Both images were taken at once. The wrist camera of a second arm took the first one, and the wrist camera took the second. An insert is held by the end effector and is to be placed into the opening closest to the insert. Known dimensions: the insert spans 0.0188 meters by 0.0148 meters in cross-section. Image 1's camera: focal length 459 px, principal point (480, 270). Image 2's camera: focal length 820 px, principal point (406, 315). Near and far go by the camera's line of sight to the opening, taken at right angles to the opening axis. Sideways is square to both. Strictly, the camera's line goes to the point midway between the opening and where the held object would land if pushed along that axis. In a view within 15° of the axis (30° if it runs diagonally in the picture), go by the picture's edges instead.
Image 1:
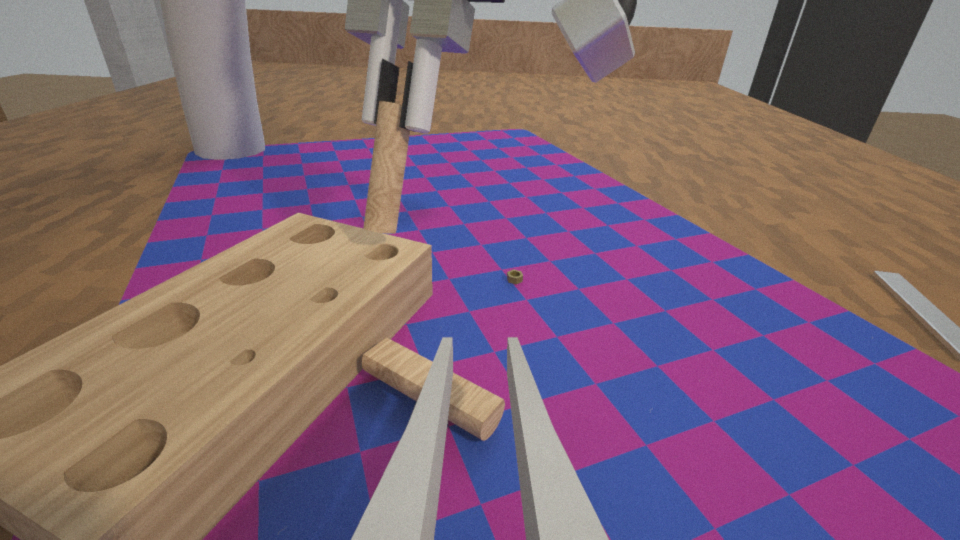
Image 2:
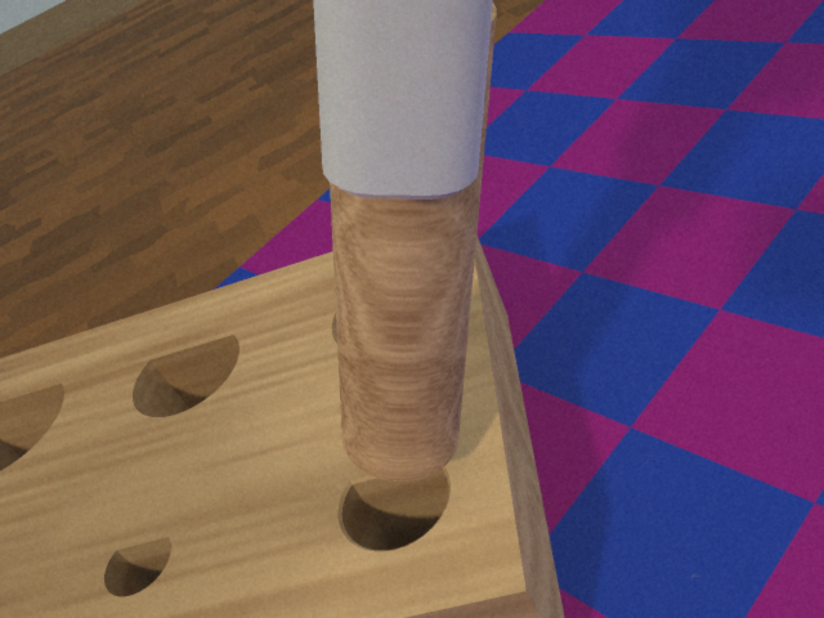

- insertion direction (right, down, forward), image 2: [0.34, 0.71, 0.62]
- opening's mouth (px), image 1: (381, 251)
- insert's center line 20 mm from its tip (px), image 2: (402, 342)
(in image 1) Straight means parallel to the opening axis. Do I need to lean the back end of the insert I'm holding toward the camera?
Yes.
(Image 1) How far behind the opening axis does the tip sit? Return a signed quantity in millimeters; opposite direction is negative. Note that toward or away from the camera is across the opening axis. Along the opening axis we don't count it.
6.3
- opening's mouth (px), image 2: (393, 497)
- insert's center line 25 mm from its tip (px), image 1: (385, 186)
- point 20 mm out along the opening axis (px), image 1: (378, 219)
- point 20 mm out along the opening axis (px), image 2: (346, 422)
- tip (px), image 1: (379, 230)
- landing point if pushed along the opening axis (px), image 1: (380, 246)
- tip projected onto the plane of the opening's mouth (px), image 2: (421, 473)
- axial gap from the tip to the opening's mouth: 10.4 mm
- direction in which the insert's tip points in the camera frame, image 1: [-0.17, 0.97, 0.19]
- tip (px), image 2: (400, 435)
